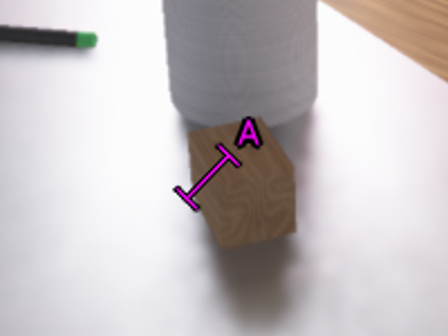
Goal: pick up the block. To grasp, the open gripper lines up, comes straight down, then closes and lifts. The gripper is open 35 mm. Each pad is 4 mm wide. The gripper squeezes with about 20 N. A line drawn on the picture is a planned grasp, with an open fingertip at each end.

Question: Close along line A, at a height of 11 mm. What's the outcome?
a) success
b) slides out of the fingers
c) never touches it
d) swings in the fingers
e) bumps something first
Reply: b
